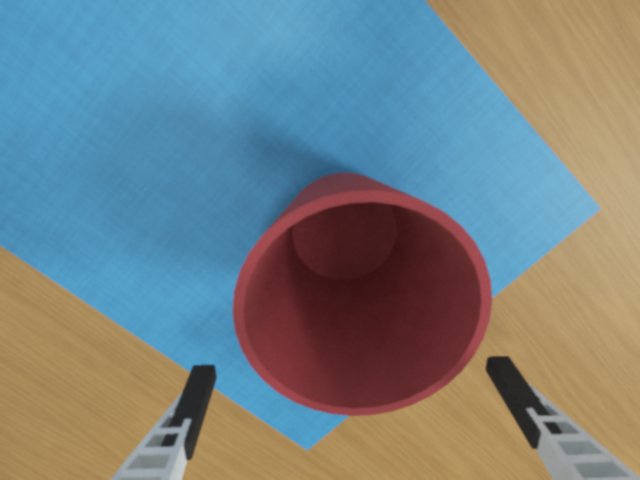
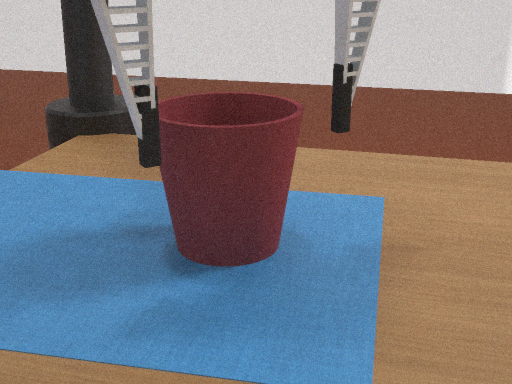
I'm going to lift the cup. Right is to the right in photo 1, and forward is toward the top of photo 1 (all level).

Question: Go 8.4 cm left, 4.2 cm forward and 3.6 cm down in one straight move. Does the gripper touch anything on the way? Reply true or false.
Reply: true
